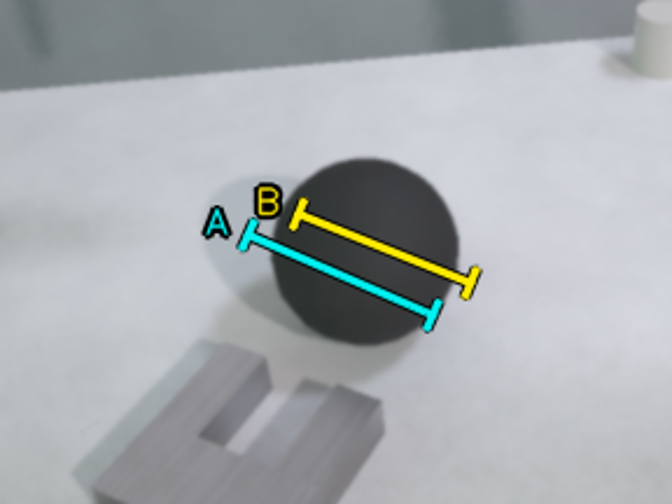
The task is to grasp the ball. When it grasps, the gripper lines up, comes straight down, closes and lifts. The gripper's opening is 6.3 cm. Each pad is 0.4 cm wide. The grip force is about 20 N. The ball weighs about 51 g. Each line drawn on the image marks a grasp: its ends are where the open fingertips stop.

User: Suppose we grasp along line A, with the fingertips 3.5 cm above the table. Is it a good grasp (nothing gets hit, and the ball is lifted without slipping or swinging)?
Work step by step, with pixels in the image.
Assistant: Open fingertips: (248, 234) and (432, 315)
Way in: clear.
The fingers overlap it by 1.4 cm from their tips.
They meet a corner or a slope.
That's too steep for friction to hold.
Answer: No
